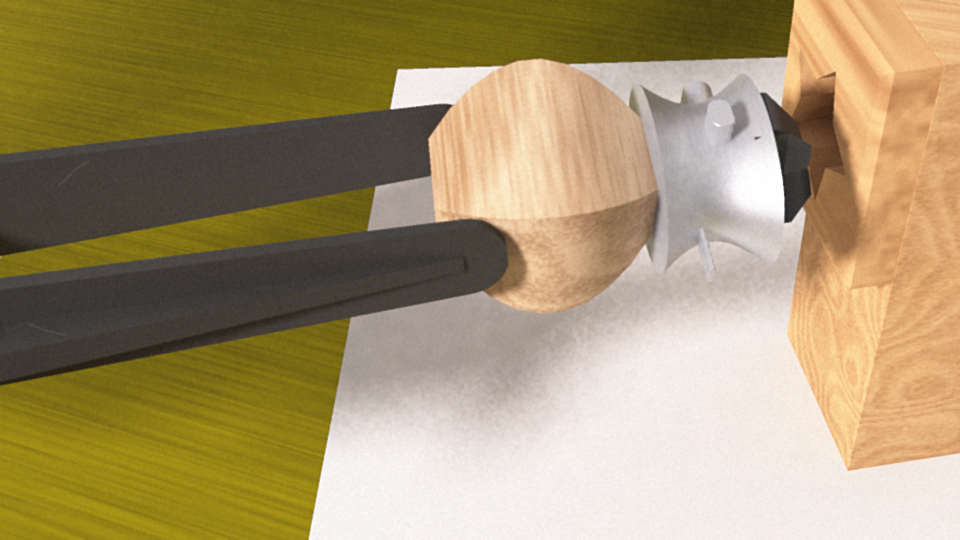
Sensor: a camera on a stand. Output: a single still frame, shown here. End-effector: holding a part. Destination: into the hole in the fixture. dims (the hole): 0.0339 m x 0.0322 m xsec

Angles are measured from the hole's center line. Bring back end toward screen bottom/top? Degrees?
Toward screen bottom, 3.2°

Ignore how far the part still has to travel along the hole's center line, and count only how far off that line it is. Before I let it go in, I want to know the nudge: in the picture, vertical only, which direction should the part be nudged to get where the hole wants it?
Up

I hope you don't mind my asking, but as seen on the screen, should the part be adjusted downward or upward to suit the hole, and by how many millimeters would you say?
Upward, 7 mm

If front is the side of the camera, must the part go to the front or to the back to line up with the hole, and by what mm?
To the back, 19 mm.
